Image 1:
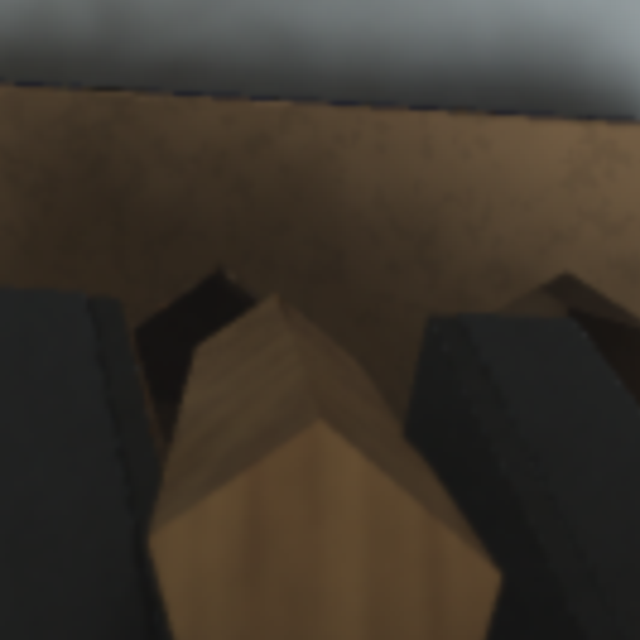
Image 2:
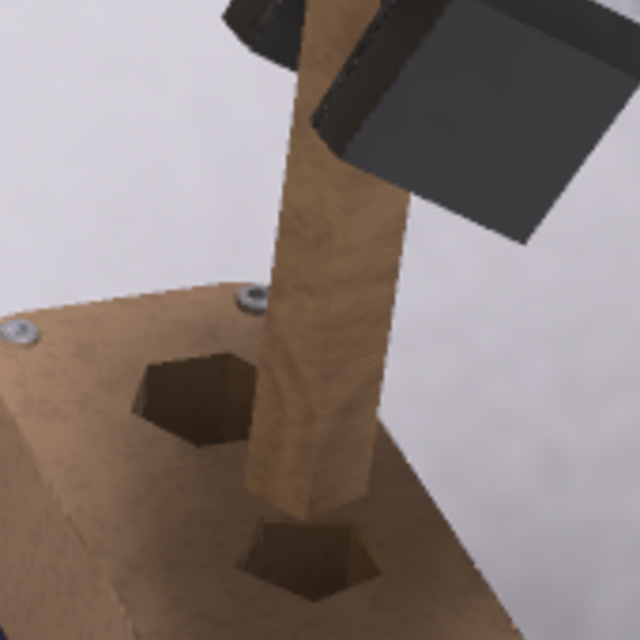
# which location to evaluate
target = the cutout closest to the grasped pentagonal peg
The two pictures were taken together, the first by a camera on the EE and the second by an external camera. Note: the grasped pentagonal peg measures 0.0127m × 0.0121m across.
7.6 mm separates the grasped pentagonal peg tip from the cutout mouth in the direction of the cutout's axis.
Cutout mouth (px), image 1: (218, 366)
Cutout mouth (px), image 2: (310, 555)

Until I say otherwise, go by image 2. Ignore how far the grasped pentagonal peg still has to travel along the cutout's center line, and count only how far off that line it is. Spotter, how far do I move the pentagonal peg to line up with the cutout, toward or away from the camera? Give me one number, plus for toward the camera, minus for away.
+3.1 mm
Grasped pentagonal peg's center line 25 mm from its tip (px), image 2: (329, 298)
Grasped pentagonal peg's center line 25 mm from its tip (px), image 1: (283, 421)
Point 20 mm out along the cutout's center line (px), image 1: (261, 403)

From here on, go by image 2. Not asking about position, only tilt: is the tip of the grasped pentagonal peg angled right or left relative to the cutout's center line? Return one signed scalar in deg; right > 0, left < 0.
-3
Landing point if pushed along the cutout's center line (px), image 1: (258, 368)
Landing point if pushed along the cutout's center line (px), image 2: (299, 536)
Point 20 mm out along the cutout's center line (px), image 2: (323, 394)

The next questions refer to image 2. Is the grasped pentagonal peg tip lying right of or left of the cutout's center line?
Left
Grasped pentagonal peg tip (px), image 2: (304, 476)

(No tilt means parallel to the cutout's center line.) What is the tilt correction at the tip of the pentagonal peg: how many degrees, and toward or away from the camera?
9° toward the camera
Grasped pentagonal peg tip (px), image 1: (275, 381)
